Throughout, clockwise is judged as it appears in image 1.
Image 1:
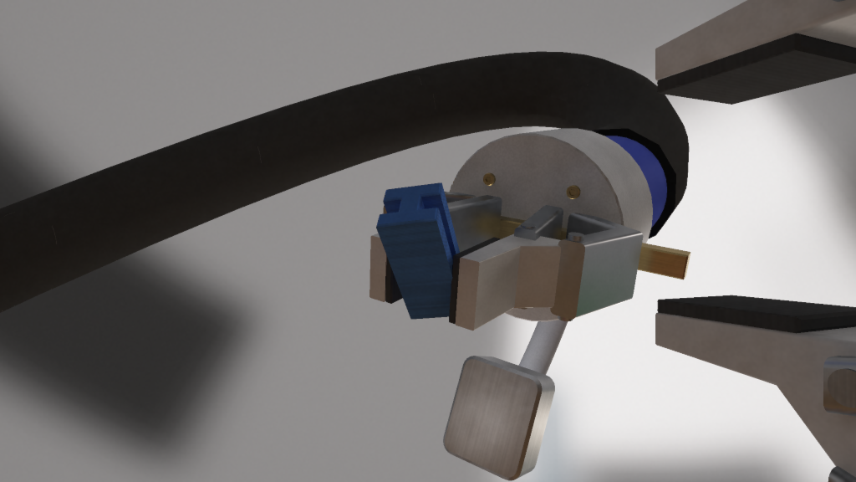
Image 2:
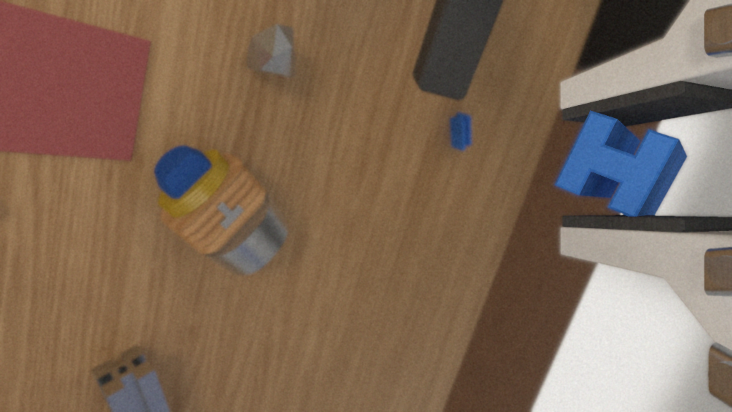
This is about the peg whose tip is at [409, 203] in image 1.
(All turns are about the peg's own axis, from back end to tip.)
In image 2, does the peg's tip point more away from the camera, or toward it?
away

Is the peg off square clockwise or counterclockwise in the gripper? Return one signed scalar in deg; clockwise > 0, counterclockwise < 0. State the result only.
-25

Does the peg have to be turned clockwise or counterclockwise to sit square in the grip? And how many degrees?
25° clockwise
